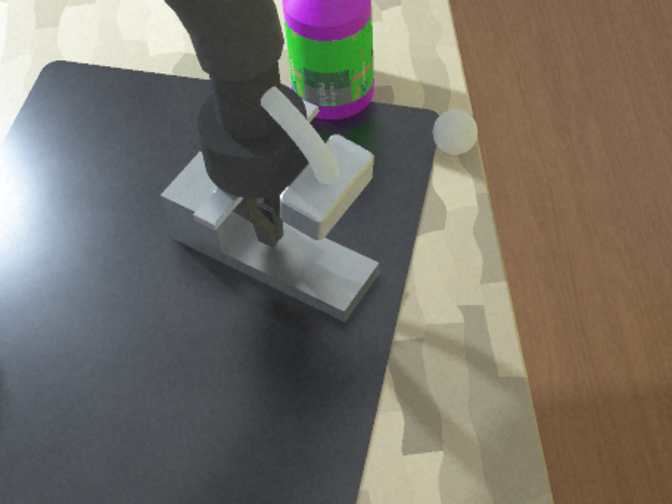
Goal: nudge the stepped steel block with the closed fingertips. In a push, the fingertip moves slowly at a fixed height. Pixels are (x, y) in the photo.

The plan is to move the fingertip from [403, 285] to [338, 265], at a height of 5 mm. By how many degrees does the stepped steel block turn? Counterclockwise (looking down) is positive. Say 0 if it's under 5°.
0
